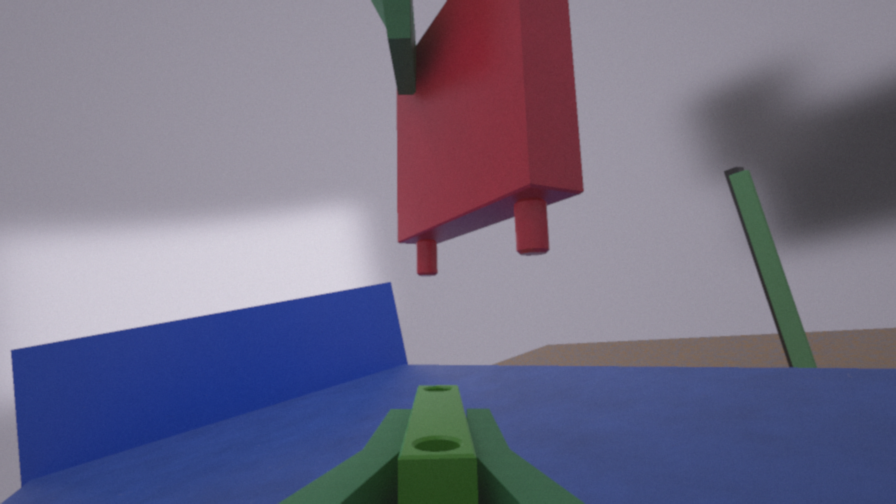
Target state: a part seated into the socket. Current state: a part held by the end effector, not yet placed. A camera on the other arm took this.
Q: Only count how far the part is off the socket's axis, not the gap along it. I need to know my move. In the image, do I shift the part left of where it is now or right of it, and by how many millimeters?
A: Left of it, 7 mm
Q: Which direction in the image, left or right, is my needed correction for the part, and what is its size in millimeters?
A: Left, 7 mm
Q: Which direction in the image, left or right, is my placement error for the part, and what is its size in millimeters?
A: Right, 7 mm
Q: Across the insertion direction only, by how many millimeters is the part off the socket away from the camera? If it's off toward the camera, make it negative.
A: +3 mm
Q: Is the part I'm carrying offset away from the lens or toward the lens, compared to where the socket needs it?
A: It's offset away from the lens.
